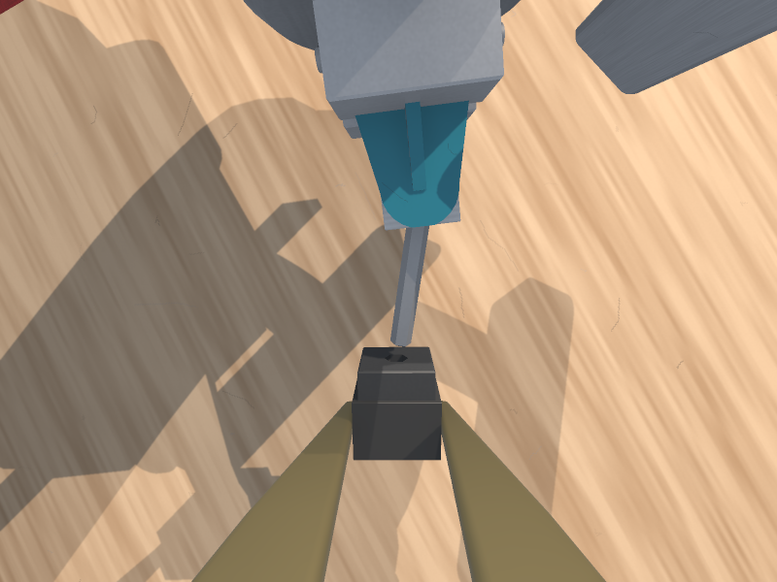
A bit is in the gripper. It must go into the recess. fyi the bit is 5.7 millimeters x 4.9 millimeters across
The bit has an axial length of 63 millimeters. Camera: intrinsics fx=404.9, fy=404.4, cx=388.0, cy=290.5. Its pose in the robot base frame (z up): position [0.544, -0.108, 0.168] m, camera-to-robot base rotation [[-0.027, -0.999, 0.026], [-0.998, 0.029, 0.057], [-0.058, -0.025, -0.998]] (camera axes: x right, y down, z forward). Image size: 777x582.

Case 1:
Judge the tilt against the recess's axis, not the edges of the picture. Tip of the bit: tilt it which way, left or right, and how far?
8.0° to the right
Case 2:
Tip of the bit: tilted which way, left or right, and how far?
8.0° to the left
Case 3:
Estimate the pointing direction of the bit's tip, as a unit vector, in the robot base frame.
[-0.93, 0.17, -0.32]
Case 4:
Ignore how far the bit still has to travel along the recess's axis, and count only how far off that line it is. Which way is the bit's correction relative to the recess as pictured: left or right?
Left
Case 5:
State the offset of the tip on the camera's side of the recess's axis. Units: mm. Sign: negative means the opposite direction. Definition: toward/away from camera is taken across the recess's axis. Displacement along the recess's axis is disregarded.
0.3
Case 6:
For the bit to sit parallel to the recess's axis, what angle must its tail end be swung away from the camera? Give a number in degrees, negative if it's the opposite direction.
5.8
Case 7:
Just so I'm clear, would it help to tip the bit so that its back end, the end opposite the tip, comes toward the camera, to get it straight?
No
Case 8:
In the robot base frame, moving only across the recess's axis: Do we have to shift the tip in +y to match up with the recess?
yes
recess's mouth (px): [396, 358]
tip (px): [400, 342]
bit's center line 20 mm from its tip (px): [410, 272]
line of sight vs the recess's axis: 68.9°
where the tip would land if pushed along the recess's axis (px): [400, 358]
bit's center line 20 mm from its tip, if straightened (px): [400, 270]
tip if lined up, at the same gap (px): [396, 342]
